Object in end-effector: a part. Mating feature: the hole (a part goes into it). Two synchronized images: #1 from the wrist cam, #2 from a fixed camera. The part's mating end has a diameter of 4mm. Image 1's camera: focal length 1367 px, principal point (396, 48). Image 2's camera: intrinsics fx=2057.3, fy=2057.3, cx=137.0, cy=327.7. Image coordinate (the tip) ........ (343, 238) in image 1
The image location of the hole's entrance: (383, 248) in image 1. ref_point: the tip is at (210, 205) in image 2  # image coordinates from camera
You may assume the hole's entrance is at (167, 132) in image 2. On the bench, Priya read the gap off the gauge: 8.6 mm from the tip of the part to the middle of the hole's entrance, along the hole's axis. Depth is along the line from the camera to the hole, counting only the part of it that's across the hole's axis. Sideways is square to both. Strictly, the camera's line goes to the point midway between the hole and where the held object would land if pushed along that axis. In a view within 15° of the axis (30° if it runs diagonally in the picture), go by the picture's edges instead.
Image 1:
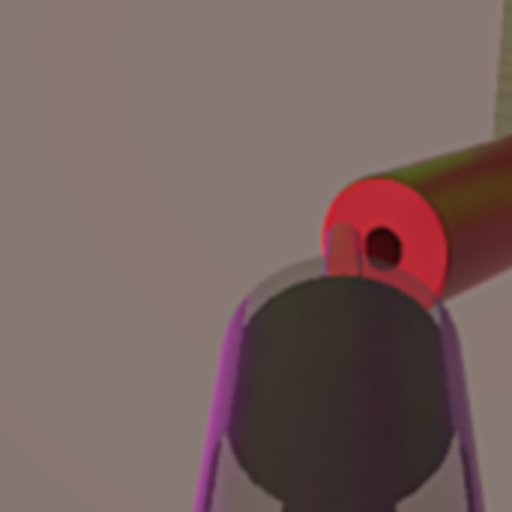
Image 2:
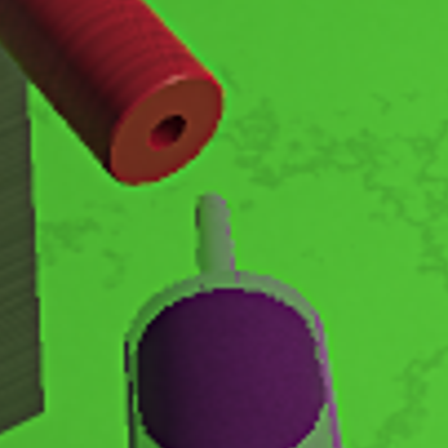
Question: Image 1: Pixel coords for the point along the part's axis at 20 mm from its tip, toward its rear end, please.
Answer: (342, 350)
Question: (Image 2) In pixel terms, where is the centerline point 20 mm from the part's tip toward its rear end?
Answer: (223, 334)
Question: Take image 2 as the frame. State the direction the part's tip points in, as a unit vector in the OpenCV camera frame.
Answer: [-0.03, -0.65, 0.76]
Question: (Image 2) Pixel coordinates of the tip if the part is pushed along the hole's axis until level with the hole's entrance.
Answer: (164, 151)
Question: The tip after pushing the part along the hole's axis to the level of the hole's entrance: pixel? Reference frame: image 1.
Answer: (388, 222)
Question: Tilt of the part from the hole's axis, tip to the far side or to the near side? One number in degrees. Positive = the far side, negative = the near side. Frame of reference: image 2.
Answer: 26
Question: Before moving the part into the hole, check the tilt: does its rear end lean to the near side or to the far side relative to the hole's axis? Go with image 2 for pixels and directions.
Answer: near side
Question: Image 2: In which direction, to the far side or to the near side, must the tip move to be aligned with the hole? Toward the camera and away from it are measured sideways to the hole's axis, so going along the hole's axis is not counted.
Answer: near side
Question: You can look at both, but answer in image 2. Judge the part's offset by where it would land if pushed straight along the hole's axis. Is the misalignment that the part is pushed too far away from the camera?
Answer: Yes
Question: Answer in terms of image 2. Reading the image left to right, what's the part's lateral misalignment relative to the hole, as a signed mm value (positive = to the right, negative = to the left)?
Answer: -1.5 mm
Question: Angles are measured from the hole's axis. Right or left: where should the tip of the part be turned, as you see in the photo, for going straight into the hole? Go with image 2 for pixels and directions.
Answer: left
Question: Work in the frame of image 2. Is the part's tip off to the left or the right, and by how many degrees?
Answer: The right, 20°
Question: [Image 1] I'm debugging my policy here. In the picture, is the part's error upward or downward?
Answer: Upward
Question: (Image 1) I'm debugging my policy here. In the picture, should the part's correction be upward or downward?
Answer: Downward
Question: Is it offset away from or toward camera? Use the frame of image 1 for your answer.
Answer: Toward
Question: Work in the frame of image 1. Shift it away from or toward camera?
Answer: Away
